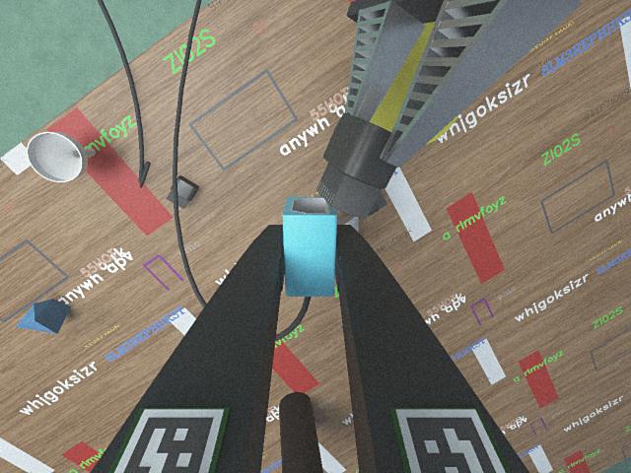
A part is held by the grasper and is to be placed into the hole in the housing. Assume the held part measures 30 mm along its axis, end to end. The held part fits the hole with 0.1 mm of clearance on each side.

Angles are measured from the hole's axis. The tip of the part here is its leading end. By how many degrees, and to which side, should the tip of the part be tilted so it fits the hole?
23° to the right
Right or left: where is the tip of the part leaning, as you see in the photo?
left
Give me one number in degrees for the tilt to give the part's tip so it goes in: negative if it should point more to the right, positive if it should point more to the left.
-23°
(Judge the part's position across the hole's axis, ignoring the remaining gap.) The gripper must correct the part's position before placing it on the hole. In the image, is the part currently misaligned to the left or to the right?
To the right
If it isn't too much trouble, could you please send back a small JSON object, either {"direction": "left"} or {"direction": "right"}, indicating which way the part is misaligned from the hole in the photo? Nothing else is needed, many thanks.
{"direction": "right"}
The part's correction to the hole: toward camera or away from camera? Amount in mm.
Away from camera, 11.2 mm.
